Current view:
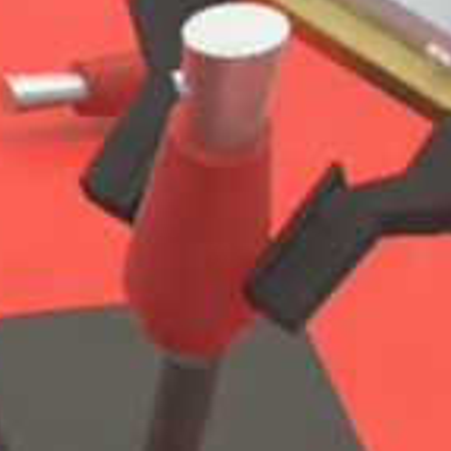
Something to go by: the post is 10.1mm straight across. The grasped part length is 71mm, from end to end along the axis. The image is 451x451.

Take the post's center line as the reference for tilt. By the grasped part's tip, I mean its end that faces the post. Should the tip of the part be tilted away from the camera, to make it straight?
No
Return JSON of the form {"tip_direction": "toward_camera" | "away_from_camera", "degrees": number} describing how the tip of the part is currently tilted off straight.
{"tip_direction": "away_from_camera", "degrees": 11.0}
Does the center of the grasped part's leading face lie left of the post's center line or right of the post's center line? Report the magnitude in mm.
Left, 2.1 mm
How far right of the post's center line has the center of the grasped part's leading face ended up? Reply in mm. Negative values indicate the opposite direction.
-2.1
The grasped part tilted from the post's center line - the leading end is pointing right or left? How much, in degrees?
Right, 2.2 deg
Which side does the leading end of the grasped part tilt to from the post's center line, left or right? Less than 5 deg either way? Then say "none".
none
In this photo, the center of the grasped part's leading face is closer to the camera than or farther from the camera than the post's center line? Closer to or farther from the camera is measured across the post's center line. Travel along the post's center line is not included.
Closer
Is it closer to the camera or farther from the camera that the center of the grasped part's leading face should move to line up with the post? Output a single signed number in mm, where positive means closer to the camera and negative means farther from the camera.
-2.8
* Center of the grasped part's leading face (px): (190, 312)
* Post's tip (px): (194, 348)
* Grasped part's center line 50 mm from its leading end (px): (221, 120)
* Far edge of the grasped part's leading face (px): (200, 269)
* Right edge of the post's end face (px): (223, 354)
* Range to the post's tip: 48.5 cm
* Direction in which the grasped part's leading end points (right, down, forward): [-0.16, 0.63, 0.76]
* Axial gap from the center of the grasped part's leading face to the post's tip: 10.4 mm
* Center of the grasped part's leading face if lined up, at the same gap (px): (205, 304)
